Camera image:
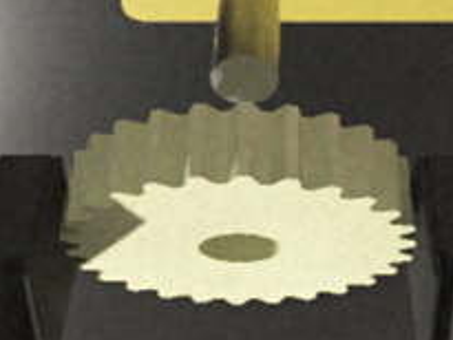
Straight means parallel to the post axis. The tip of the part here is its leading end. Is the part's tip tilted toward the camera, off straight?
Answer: Yes.

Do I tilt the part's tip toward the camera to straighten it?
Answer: No.

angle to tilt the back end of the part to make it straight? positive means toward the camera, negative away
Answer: +17°

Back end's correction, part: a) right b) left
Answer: b

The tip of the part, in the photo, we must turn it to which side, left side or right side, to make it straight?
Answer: right

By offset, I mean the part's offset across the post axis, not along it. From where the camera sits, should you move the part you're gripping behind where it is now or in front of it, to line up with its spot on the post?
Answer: In front
